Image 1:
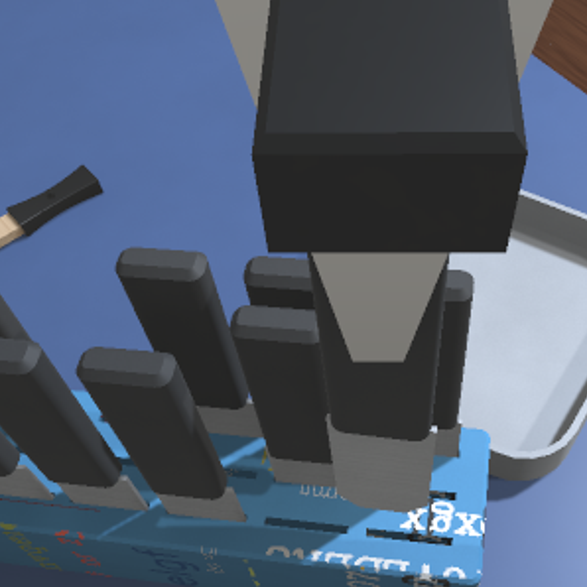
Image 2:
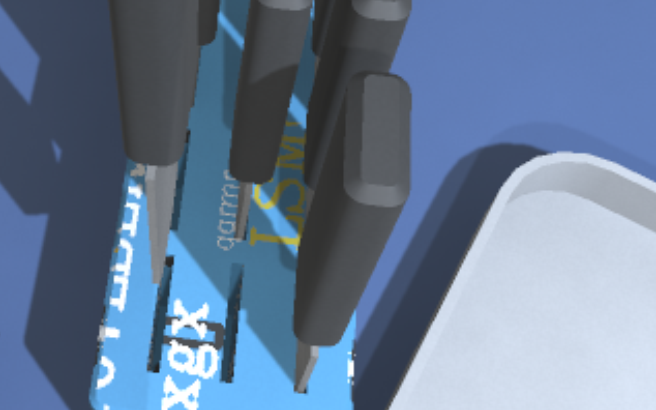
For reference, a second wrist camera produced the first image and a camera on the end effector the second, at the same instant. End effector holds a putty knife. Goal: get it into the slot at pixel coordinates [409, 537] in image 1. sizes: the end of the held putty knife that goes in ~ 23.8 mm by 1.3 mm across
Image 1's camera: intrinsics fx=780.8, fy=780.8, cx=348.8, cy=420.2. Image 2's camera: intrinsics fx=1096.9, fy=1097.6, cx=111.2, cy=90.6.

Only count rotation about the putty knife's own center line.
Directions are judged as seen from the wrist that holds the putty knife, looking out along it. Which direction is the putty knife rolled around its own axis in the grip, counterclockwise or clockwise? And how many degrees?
clockwise, 8 deg
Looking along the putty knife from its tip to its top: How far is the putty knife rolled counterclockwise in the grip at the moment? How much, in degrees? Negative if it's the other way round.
+8
